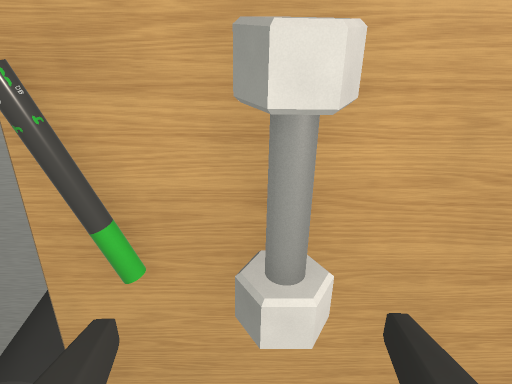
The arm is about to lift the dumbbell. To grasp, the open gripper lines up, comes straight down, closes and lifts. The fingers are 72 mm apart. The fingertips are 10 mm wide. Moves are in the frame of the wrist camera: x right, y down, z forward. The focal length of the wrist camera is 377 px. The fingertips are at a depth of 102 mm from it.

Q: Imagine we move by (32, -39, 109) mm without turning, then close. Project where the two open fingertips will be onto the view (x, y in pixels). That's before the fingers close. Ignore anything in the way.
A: (246, 187) and (374, 186)

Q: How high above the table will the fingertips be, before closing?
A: 16 mm

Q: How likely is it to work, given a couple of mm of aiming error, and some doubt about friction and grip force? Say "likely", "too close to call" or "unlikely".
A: likely
